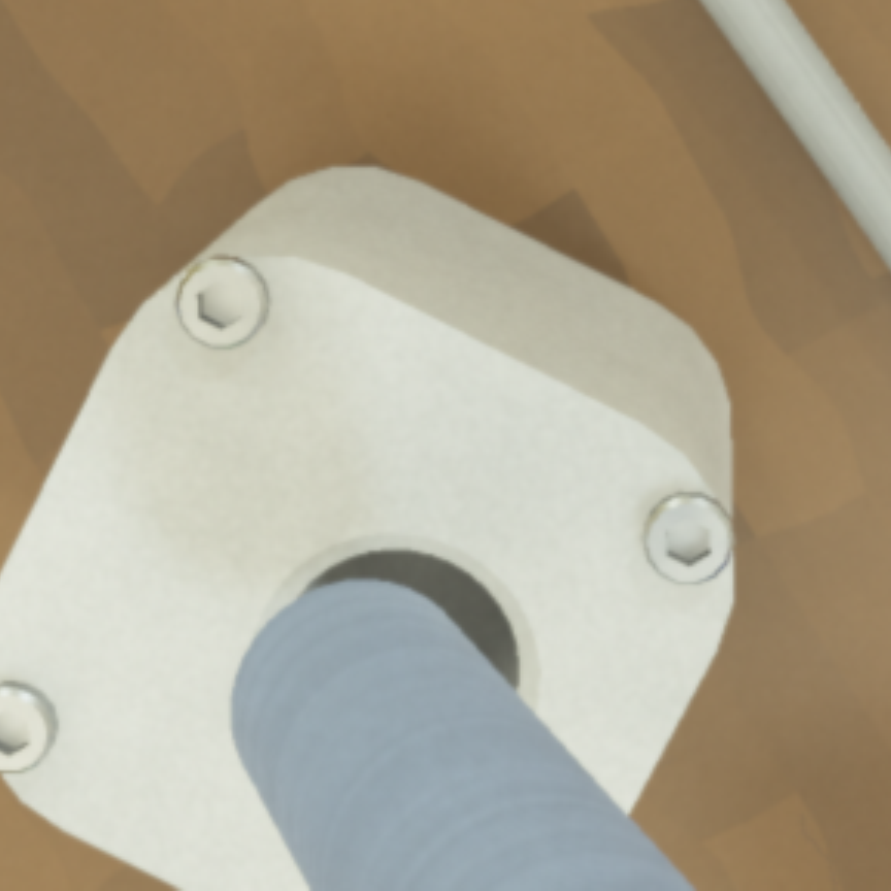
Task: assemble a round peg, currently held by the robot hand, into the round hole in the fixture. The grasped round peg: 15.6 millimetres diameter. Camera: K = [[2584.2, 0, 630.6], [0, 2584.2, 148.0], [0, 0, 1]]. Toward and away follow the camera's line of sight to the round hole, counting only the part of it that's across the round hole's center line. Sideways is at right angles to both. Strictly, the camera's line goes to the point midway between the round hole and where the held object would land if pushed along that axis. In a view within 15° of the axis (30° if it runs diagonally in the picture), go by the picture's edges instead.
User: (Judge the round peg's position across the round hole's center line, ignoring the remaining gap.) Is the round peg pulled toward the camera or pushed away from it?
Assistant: pulled

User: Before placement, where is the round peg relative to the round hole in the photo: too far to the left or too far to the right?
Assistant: It's too far to the left.

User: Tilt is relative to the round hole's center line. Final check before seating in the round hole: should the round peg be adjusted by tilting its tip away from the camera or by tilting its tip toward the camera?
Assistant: It should be adjusted by tilting its tip 9° toward the camera.

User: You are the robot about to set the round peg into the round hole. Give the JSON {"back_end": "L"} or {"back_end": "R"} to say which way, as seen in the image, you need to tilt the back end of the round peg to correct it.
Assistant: {"back_end": "L"}
